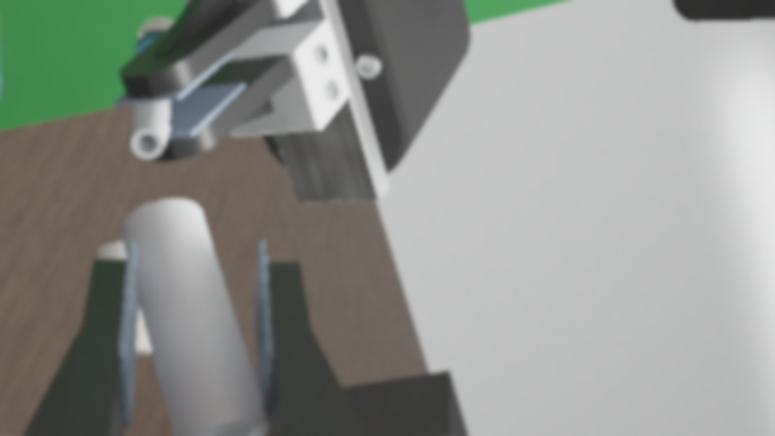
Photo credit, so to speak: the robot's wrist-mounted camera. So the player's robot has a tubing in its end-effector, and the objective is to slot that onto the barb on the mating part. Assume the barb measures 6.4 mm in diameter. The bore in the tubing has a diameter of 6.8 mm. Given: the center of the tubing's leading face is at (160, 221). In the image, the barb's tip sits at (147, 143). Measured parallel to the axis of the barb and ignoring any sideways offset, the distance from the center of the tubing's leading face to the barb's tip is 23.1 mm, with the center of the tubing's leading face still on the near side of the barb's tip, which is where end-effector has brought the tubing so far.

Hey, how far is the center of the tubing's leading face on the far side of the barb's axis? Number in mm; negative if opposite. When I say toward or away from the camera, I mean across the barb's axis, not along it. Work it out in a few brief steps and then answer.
Leading end at (160, 221), barb at (147, 143)
Gap along the axis ≈ 23.1 mm
Pushed straight on, it lands at (164, 156)
Its miss has a component of 11.2 px to the far side
Scale that way ≈ 5.94 px/mm
Offset = 11.2 / 5.94 = 1.9 mm
Answer: 1.9
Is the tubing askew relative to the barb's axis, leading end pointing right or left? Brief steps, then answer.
Leading end at (160, 221)
30 mm back along its center line: (221, 426)
If it were straight, that would be at (153, 344)
The difference has a component of 79.3 px right
At about 9.04 px/mm, that's 79.3 / 9.04 = 8.8 mm
Its rear end leans asin(8.8 / 30) = 17° that way, so its leading end points left
Answer: left
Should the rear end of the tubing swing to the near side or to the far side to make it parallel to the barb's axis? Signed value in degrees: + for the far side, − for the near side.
-31
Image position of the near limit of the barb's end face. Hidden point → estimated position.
(148, 128)
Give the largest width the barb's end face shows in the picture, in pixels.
32
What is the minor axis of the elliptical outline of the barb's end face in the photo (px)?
29
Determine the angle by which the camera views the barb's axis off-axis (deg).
22
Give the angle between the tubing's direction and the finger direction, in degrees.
24
